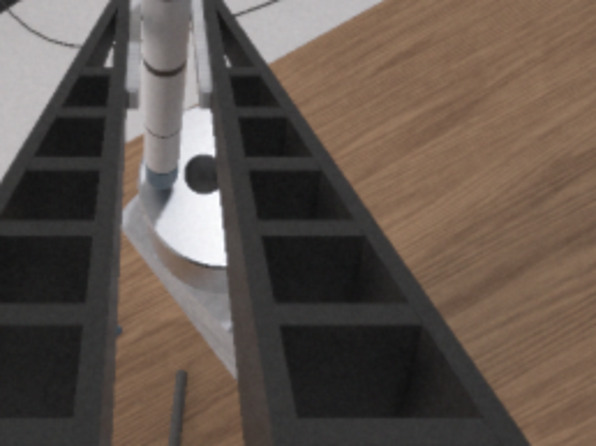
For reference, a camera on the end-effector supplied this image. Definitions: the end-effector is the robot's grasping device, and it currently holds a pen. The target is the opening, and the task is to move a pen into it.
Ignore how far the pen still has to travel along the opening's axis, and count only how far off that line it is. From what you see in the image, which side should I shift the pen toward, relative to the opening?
The right
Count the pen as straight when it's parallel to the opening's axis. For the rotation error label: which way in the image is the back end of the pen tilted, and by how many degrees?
Right, 4°
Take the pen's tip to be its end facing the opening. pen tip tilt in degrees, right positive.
-4
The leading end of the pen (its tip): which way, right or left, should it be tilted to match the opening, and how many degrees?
Right, 4°
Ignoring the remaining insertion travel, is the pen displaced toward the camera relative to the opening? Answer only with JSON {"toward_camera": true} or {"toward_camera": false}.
{"toward_camera": true}
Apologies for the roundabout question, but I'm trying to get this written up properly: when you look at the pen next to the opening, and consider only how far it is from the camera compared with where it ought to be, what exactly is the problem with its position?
It's too close to the camera
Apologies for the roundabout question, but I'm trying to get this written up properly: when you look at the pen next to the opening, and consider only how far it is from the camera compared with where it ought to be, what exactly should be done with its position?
Move it farther from the camera
